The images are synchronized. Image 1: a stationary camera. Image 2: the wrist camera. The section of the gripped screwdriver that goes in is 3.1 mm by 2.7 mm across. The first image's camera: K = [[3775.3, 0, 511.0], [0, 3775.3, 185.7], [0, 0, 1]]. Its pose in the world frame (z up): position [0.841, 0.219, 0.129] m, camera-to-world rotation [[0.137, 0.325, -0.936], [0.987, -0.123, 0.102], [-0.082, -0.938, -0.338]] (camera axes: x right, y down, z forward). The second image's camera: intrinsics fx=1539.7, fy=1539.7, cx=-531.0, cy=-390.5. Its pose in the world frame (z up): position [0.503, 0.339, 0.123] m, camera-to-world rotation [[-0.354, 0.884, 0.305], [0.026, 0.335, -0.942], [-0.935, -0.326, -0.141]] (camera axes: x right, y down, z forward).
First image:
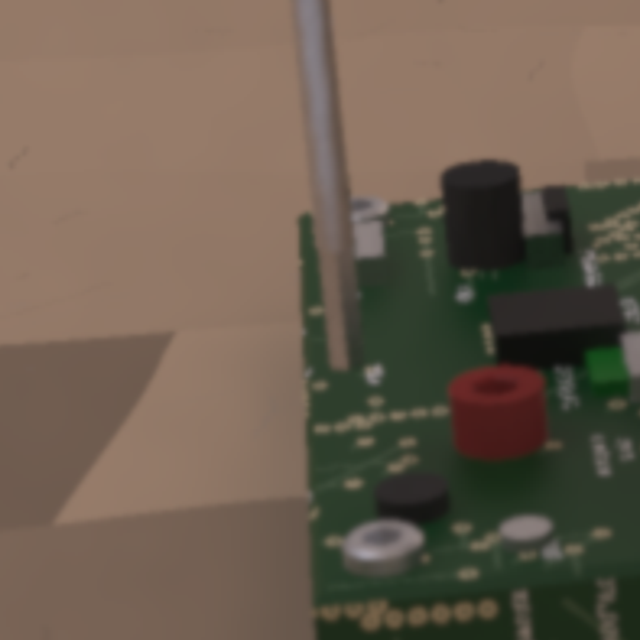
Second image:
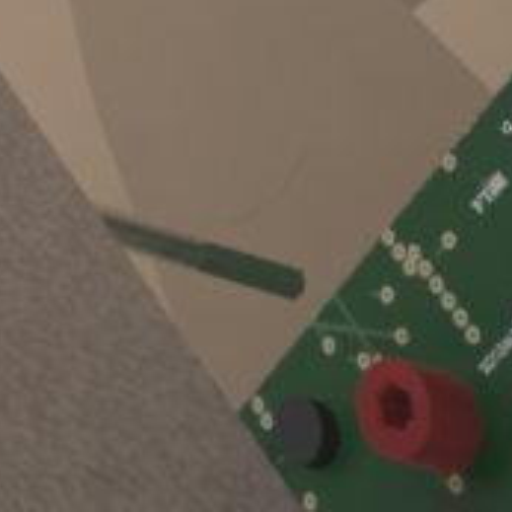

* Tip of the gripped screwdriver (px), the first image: (348, 364)
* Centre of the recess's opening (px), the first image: (496, 384)
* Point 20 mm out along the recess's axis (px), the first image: (474, 143)
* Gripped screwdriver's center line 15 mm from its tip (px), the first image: (329, 183)
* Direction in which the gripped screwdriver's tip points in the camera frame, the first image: [0.08, 0.94, 0.34]
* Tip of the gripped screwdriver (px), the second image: (294, 283)
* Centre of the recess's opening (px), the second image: (392, 407)
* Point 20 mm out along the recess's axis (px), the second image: (175, 342)
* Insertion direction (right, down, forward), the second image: [0.93, 0.33, 0.14]
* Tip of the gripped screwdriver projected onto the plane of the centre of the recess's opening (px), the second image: (322, 291)
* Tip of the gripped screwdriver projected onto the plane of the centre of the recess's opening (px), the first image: (351, 398)

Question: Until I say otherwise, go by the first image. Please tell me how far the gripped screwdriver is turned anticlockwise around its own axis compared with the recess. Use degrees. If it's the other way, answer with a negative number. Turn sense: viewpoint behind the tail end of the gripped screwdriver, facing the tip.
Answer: -1

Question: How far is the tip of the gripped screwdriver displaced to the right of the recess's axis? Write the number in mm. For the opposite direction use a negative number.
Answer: -11.3

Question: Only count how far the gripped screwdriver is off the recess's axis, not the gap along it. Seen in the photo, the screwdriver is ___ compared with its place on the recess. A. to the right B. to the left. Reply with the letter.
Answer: B

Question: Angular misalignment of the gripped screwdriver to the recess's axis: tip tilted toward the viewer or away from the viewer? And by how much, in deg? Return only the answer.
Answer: 0 degrees

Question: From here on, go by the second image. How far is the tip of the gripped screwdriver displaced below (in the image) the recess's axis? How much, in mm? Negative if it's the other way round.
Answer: -7.2

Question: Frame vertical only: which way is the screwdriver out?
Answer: Toward the top
